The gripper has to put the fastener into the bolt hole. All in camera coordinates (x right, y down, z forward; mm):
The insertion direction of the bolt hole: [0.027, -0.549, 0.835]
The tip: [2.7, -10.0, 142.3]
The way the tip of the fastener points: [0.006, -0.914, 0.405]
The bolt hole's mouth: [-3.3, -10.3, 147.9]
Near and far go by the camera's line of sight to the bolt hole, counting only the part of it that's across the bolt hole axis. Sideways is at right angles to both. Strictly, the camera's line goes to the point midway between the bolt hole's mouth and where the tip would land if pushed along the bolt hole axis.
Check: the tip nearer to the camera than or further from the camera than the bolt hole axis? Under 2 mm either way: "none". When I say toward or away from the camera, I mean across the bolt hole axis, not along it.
nearer
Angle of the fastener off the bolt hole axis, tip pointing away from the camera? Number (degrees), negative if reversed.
-33
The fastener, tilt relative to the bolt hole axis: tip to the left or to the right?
left
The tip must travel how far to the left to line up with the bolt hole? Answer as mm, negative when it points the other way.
6.0
